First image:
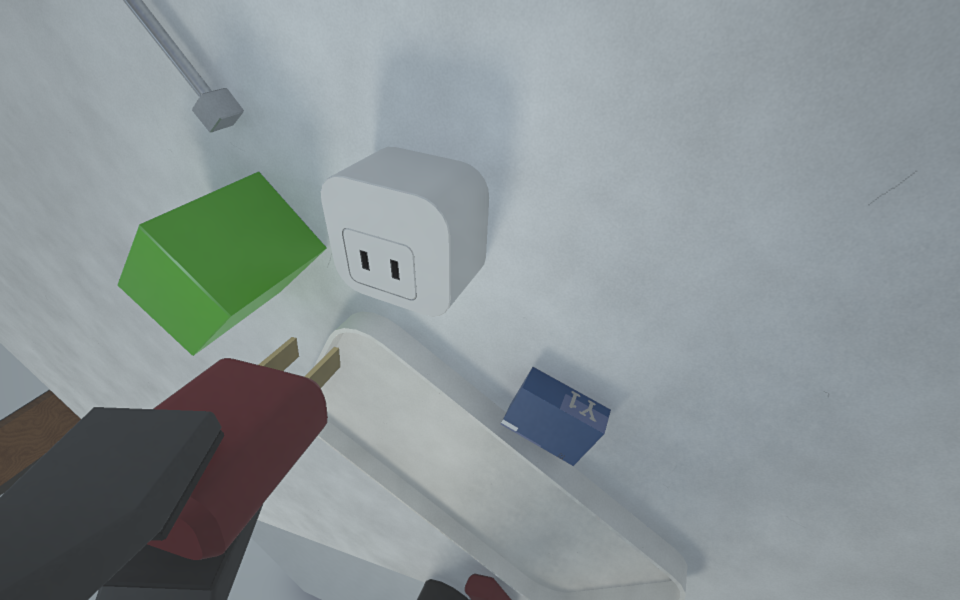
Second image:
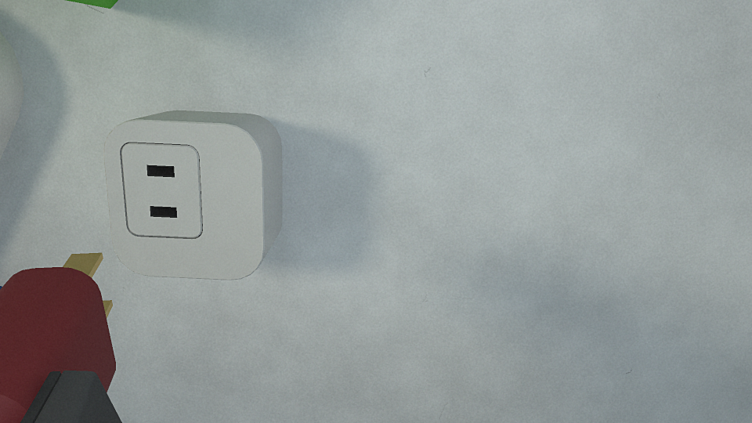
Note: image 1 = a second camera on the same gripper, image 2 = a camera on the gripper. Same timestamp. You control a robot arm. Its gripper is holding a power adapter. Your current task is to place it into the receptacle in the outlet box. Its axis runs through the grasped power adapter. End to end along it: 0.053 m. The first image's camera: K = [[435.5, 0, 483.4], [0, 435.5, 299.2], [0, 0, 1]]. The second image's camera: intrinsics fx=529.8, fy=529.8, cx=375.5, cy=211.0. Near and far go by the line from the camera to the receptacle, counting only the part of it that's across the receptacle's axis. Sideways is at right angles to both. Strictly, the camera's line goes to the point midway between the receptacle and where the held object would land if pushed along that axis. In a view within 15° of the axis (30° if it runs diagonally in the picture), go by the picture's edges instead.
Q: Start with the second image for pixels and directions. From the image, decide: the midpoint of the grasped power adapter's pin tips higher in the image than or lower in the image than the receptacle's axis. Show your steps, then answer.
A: Tip at (93, 279), receptacle at (162, 191)
Gap along the axis ≈ 43.6 mm
Pushed straight in, it lands at (168, 223)
Its miss has a component of 31.6 px down in the image
Scale that way ≈ 3.18 px/mm
Offset = 31.6 / 3.18 = 9.9 mm
Final answer: Lower
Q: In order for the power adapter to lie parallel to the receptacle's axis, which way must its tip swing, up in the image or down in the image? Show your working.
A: Tip at (93, 279)
30 mm back along its center line: (40, 370)
If it were straight, that would be at (2, 348)
The difference has a component of 25.5 px down in the image
At about 5.14 px/mm, that's 25.5 / 5.14 = 5.0 mm
Its tail end leans asin(5.0 / 30) = 10° that way, so its tip points up in the image
Final answer: Down
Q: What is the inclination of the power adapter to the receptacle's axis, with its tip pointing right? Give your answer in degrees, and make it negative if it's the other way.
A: -10
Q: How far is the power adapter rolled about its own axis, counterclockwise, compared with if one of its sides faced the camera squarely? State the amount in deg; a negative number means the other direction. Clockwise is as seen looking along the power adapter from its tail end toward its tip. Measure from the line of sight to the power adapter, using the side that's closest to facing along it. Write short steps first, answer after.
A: Across its tip, its midline runs from (78, 280) to (108, 278)
Square to the camera, that would run from (79, 273) to (107, 285)
So it's rolled about 33° counterclockwise
Final answer: 33
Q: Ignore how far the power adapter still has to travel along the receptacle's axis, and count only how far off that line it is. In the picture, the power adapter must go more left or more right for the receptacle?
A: More left
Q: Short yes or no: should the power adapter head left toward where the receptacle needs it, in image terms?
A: Yes
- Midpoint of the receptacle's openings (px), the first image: (379, 265)
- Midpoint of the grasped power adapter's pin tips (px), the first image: (317, 351)
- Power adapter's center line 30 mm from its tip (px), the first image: (236, 427)
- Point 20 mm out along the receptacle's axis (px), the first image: (343, 296)
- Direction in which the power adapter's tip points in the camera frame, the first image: [0.24, -0.44, 0.86]
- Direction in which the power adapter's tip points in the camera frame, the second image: [-0.16, -0.43, 0.89]
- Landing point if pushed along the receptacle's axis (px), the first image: (403, 269)
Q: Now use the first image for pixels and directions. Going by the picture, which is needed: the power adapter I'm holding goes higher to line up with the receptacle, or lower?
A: higher
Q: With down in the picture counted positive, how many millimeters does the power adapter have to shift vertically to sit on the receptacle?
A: -6.6 mm
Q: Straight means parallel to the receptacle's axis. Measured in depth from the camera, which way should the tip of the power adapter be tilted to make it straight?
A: Toward the camera
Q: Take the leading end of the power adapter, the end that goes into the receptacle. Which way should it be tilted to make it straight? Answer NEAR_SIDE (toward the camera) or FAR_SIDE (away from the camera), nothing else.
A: NEAR_SIDE
